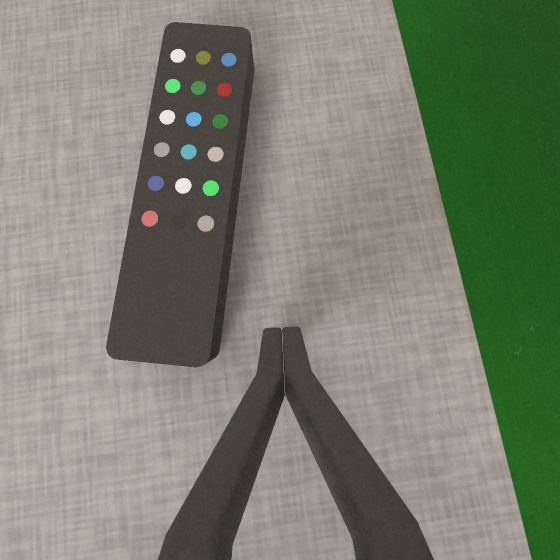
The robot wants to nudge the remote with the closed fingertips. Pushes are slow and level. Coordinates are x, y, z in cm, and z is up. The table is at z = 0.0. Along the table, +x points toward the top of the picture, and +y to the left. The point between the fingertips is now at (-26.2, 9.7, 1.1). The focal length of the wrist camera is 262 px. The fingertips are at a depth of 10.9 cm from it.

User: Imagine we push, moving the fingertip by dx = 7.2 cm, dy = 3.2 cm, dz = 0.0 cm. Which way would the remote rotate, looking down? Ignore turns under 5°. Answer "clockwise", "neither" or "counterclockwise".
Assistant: neither

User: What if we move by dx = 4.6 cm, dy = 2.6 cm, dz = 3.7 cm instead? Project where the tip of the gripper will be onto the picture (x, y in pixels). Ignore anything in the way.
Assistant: (197, 199)

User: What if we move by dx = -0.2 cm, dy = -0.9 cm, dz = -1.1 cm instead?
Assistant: (301, 344)
